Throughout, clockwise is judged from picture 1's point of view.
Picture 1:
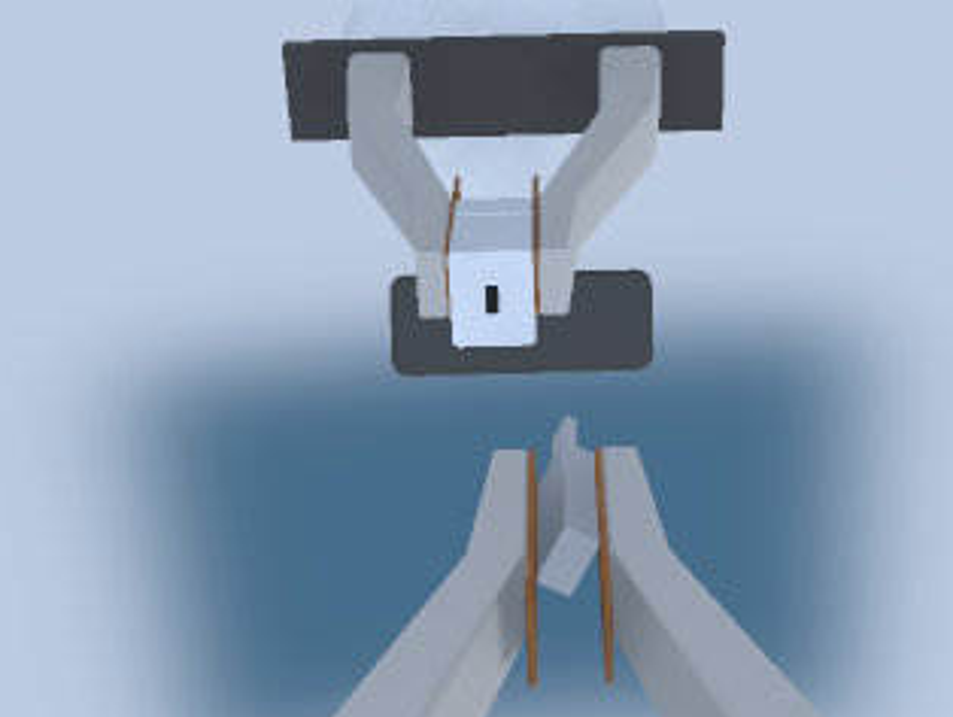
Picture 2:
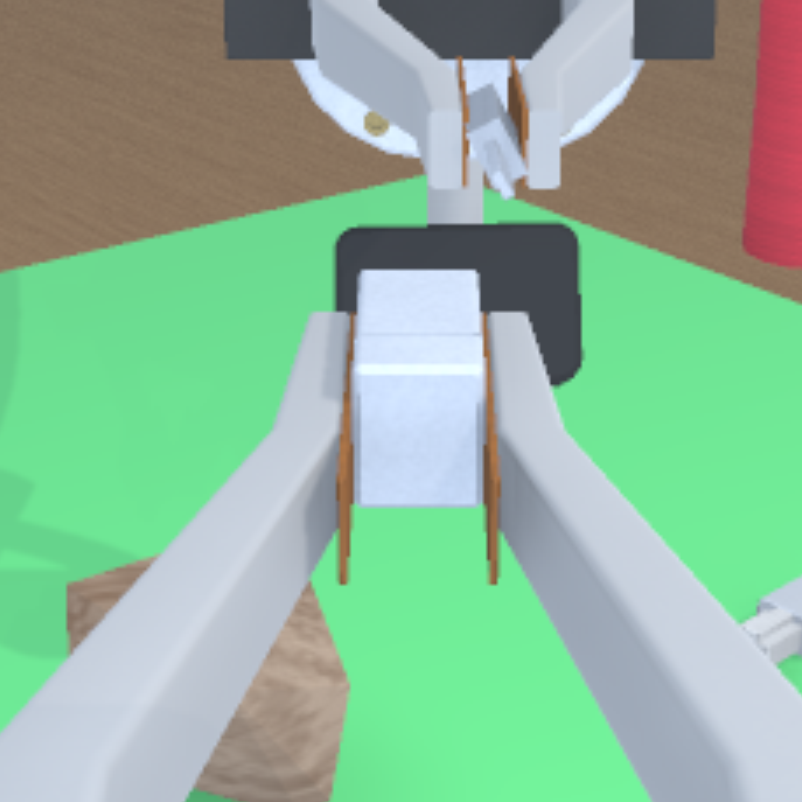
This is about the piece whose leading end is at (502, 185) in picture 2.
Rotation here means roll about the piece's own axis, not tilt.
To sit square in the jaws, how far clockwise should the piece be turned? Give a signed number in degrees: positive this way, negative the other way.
-28
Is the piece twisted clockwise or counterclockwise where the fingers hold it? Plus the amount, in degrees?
28 degrees clockwise
